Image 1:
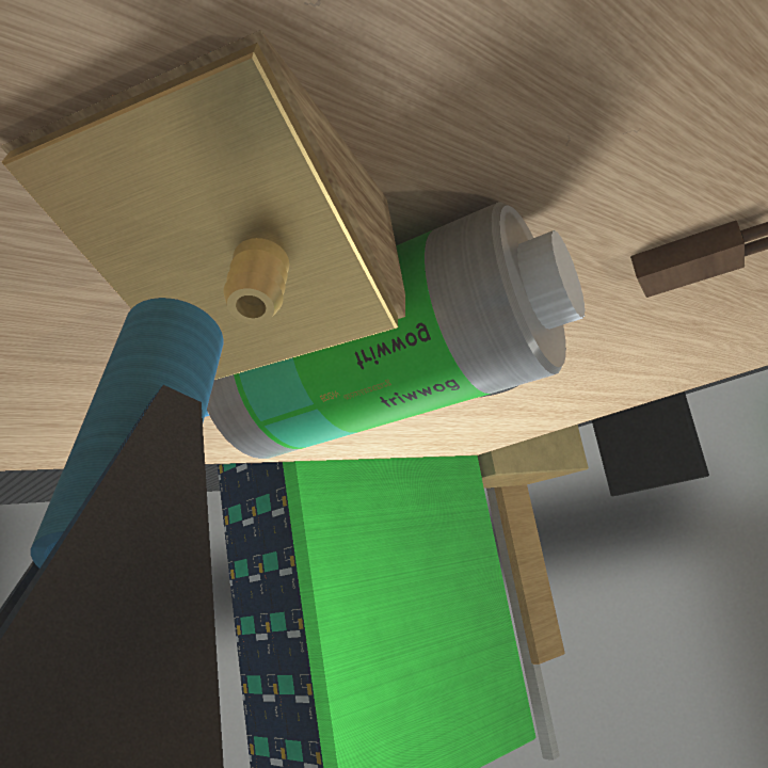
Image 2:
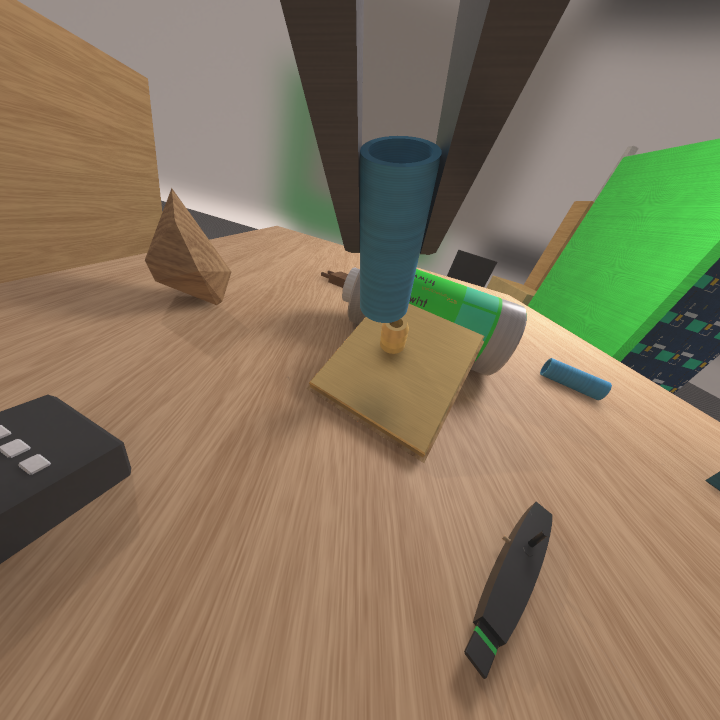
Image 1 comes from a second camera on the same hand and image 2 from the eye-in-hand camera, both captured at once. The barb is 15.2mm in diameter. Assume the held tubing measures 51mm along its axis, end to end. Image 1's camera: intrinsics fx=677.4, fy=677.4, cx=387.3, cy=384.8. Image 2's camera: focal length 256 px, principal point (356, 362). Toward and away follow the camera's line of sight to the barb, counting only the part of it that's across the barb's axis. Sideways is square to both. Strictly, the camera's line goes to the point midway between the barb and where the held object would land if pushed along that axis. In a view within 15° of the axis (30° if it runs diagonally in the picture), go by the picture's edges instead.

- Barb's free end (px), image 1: (250, 306)
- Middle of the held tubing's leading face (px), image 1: (175, 333)
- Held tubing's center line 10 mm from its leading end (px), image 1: (163, 369)
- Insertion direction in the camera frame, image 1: [0.01, -0.73, 0.68]
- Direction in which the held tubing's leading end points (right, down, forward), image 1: [0.01, -0.73, 0.68]
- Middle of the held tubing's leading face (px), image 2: (383, 305)
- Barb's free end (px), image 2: (396, 322)
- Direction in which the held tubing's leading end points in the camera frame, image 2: [0.01, 0.55, 0.84]
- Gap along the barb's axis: 2.93 cm
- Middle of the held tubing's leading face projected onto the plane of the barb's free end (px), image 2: (379, 348)
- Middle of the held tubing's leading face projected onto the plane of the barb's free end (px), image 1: (203, 247)
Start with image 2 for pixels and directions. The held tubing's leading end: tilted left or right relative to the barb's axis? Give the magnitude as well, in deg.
0°
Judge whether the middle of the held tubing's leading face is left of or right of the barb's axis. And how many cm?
0.68 cm left
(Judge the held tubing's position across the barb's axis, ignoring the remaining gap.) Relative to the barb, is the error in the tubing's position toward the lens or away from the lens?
Toward the lens
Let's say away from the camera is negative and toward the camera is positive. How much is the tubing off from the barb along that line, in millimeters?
+18.5 mm
